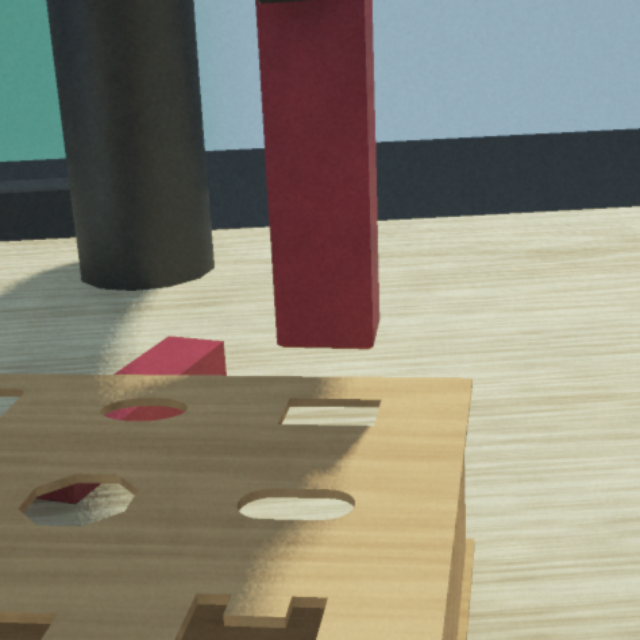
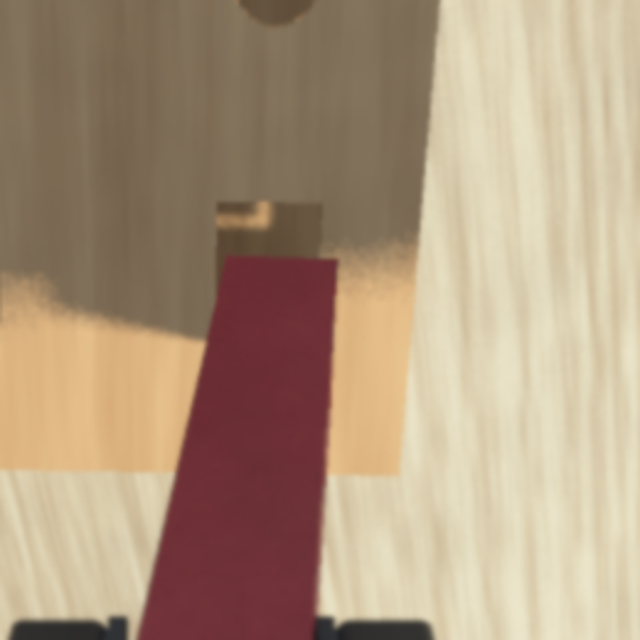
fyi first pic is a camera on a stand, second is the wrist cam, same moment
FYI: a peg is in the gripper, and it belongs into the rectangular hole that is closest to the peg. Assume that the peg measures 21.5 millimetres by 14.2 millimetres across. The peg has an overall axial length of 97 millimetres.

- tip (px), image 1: (329, 337)
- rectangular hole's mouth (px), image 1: (330, 411)
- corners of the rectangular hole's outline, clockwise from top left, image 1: (289, 398), (381, 399), (374, 425), (277, 424)
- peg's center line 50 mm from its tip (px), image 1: (320, 121)
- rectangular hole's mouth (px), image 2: (267, 277)
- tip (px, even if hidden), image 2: (280, 331)
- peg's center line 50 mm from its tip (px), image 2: (252, 535)
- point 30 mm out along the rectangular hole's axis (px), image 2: (271, 366)
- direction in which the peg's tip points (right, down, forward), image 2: [0.09, -0.54, 0.84]
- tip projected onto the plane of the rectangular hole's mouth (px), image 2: (277, 281)
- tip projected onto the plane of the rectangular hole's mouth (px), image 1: (333, 408)
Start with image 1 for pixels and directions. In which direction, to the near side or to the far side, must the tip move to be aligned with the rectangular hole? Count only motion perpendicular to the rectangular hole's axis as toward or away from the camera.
near side
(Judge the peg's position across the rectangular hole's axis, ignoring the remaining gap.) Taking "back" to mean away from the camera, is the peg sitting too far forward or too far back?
too far back
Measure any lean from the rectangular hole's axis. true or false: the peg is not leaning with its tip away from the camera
false
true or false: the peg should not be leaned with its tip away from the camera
true
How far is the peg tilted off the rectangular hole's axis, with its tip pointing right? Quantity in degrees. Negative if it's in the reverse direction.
-1
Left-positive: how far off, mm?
-1 mm
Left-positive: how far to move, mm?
1 mm
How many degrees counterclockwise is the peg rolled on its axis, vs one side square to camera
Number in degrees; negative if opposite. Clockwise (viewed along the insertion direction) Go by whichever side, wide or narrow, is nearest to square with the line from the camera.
-9
